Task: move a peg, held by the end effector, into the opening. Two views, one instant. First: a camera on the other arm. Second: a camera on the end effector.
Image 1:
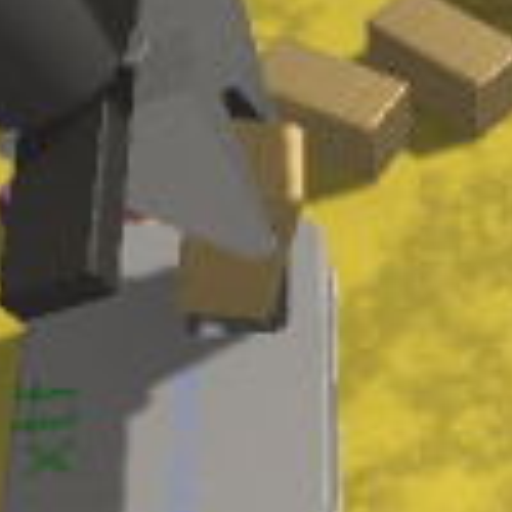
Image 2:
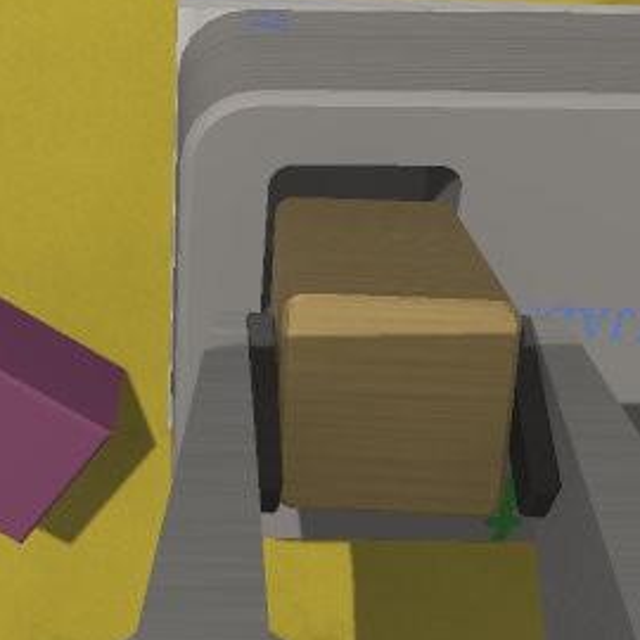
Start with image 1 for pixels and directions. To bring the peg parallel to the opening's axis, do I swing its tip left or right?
Right
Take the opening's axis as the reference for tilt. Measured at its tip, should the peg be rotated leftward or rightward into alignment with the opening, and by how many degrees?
Rightward, 16°
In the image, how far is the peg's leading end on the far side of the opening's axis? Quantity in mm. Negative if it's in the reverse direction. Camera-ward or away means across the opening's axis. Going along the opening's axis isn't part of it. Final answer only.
0.5
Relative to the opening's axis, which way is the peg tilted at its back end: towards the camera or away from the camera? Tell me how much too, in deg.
0°
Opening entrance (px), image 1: [238, 291]
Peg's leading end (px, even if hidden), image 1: [225, 279]
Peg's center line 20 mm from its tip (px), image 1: [242, 206]
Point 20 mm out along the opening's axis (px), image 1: [221, 225]
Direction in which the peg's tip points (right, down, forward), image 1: [-0.26, 0.59, 0.76]
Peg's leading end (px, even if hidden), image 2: [360, 285]
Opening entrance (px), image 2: [358, 249]
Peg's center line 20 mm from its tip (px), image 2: [379, 354]
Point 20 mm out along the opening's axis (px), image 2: [387, 371]
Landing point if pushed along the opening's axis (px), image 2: [355, 264]
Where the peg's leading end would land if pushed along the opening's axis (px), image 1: [228, 291]
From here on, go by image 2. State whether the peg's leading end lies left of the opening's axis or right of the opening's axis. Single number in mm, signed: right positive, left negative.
-0.6
